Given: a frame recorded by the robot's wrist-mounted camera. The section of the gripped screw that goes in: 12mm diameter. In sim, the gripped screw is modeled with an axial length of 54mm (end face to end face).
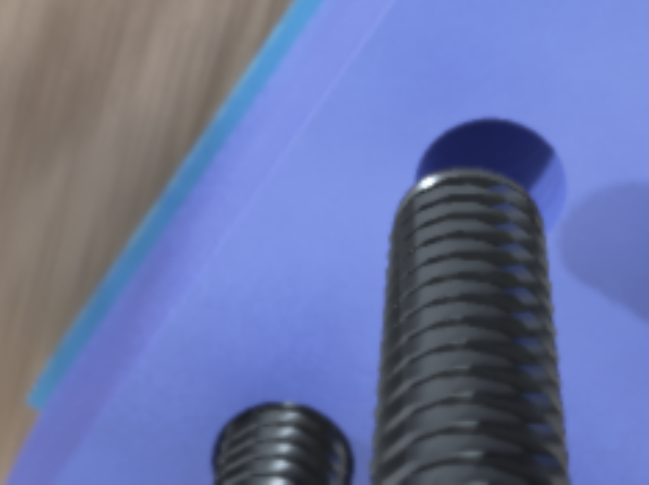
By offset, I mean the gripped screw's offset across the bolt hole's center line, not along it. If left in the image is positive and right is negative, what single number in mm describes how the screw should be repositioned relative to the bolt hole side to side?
-2.0 mm
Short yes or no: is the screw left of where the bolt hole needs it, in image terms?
Yes
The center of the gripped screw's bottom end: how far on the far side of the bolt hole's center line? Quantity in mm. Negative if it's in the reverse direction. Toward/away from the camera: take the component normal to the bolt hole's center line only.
-3.1
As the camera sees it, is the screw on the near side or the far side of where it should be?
the near side
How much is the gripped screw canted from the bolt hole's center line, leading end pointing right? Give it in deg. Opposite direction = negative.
1
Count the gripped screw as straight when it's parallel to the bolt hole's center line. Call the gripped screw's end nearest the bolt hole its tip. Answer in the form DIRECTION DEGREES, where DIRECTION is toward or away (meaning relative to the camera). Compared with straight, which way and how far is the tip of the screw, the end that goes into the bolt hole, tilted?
toward 9
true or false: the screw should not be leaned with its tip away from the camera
false
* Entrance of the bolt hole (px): (490, 188)
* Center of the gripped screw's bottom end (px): (467, 226)
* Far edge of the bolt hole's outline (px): (493, 257)
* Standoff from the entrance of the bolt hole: 10.8 mm
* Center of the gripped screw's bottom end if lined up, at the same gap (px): (495, 262)
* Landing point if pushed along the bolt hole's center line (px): (466, 156)
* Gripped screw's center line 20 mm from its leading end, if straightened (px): (472, 418)
